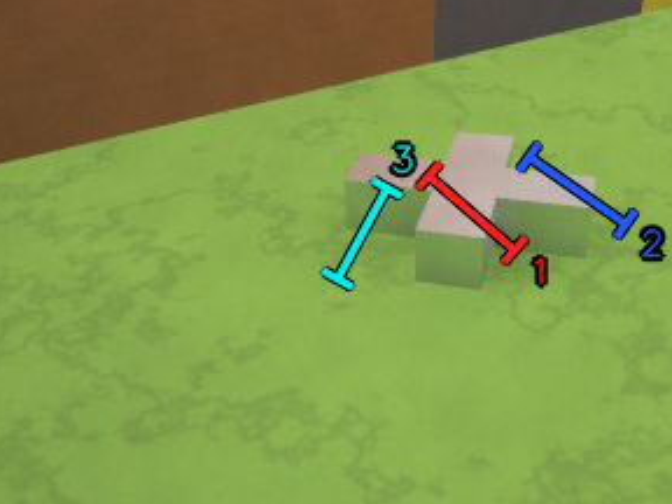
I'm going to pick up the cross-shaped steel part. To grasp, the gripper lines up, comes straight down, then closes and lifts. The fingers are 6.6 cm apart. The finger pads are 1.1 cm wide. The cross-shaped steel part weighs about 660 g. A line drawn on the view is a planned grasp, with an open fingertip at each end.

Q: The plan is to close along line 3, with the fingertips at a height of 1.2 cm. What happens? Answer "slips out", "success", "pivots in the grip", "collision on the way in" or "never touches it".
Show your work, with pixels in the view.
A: Open fingertips: [337, 278] and [387, 188]
Way in: a finger hits the cross-shaped steel part at [373, 165].
Answer: collision on the way in
